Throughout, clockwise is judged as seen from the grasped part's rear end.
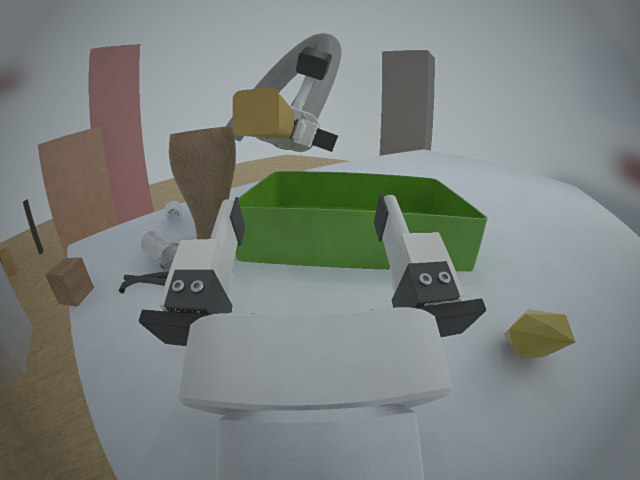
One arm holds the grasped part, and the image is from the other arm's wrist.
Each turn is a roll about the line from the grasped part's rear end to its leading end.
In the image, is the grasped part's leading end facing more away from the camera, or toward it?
Toward
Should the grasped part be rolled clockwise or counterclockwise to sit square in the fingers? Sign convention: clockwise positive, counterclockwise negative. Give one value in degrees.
-20
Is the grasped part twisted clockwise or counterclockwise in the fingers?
Clockwise
